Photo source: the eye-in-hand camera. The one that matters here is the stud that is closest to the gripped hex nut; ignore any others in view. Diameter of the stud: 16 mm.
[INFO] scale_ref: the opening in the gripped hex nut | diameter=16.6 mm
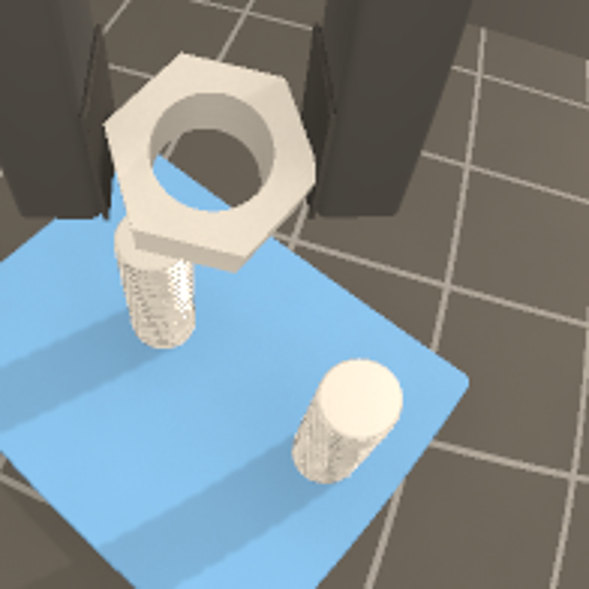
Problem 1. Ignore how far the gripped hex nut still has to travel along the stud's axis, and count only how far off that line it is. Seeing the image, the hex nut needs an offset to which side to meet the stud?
The left
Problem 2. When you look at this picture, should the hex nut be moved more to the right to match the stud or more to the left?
left
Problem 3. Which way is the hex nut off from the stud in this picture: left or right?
right
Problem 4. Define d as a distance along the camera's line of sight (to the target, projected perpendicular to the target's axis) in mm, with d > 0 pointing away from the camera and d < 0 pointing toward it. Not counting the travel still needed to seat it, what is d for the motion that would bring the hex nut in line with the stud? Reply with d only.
10.5
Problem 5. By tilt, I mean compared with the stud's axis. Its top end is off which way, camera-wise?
Toward the camera.
